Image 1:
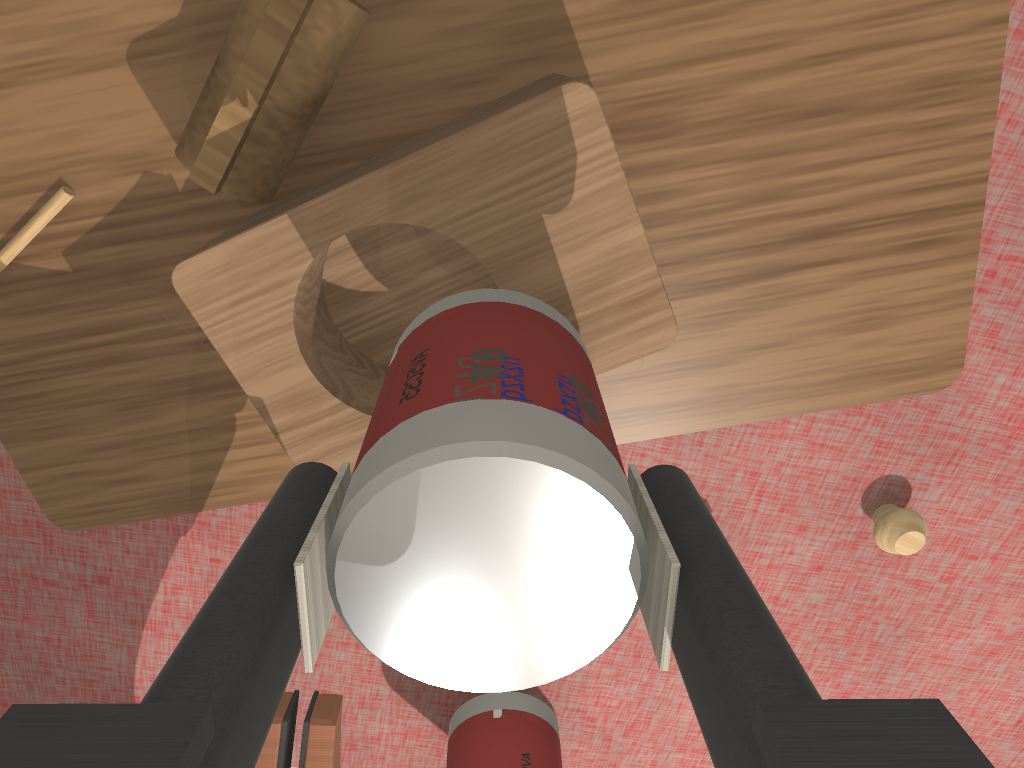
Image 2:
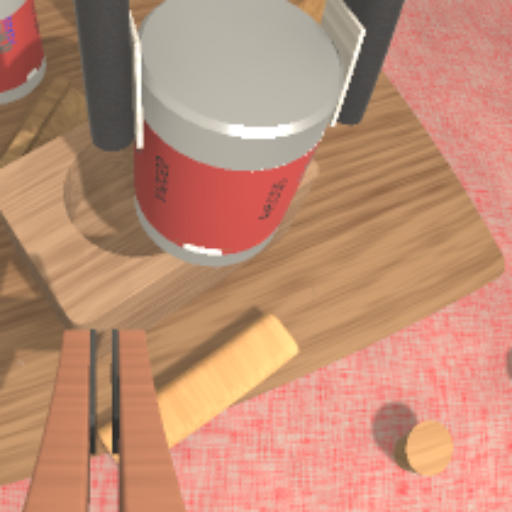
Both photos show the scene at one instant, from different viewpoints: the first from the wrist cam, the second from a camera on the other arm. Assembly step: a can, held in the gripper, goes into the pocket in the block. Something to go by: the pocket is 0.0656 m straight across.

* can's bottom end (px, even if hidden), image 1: [491, 383]
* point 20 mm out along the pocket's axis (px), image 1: [392, 355]
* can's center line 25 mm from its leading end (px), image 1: [490, 422]
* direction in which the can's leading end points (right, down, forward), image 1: [-0.03, -0.43, 0.90]
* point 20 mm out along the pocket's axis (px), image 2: [137, 163]
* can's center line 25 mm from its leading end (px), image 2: [216, 167]
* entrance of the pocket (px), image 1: [401, 329]
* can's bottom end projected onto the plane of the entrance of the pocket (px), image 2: [206, 208]
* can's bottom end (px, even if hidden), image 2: [208, 199]
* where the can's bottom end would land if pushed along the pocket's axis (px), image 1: [491, 372]

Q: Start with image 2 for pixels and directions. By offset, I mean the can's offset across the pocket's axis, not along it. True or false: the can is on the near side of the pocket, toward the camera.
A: True

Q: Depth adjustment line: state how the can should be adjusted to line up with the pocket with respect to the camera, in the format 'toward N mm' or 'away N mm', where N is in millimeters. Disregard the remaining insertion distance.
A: away 5.7 mm
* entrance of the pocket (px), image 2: [137, 188]
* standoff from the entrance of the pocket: 7.6 mm
